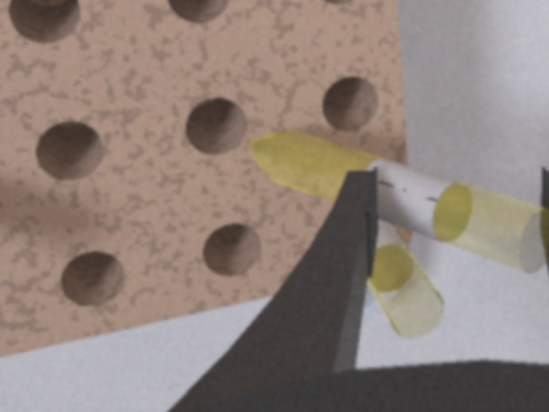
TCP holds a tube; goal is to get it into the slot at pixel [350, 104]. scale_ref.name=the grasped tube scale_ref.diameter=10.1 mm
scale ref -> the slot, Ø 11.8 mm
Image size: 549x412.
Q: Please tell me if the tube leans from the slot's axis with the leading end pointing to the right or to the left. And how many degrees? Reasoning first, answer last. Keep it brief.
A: Leading end at (253, 145)
50 mm back along its center line: (447, 210)
If it were straight, that would be at (309, 261)
The difference has a component of 151.4 px to the right
At about 6.21 px/mm, that's 151.4 / 6.21 = 24.4 mm
Its rear end leans asin(24.4 / 50) = 29° that way, so its leading end points to the left
Answer: left, 29°

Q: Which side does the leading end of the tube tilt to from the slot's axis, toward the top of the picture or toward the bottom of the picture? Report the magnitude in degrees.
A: down, 2°

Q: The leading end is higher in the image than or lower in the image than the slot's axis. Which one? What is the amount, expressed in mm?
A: lower, 6.0 mm

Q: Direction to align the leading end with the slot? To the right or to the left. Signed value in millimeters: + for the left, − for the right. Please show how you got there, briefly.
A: Leading end at (253, 145), slot at (350, 104)
Gap along the axis ≈ 0.8 mm
Pushed straight in, it lands at (252, 144)
Its miss has a component of 99.8 px to the left
Scale that way ≈ 5.01 px/mm
Offset = 99.8 / 5.01 = 19.9 mm
Answer: -19.9

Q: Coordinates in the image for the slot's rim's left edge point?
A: (321, 107)

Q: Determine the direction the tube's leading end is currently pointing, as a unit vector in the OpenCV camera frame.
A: [-0.76, -0.16, 0.63]

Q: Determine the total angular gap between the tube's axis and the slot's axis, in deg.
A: 29°
